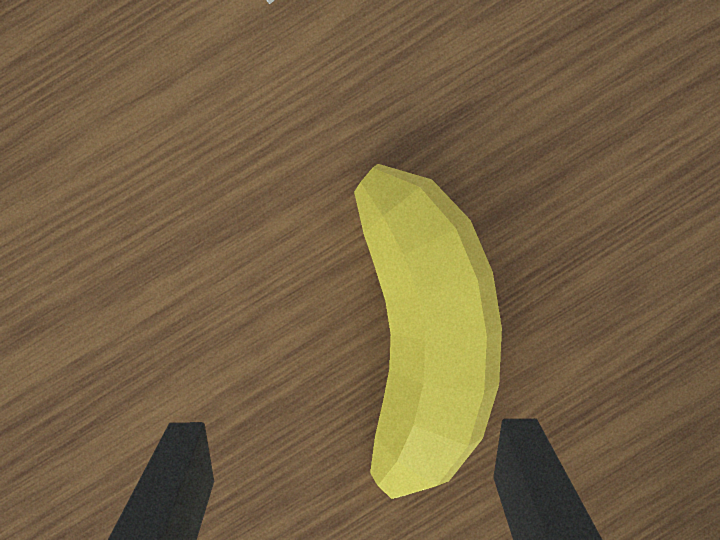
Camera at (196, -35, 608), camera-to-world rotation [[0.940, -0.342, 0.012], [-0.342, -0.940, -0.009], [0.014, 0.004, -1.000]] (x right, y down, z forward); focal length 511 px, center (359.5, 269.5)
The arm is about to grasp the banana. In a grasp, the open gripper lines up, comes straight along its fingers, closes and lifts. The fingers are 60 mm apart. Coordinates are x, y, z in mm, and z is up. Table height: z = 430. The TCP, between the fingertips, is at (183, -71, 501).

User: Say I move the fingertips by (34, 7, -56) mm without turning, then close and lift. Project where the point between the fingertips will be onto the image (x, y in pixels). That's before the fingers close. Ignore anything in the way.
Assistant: (445, 331)

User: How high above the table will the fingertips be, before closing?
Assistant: 15 mm

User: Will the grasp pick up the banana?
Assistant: Yes

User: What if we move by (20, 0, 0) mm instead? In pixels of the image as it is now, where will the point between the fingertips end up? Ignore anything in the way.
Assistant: (443, 418)

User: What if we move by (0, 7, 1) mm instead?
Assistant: (341, 419)

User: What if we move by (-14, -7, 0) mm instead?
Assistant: (301, 505)

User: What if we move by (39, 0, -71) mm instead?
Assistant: (459, 339)

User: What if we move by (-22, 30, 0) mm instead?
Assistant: (202, 352)

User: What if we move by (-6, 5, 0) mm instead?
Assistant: (317, 440)
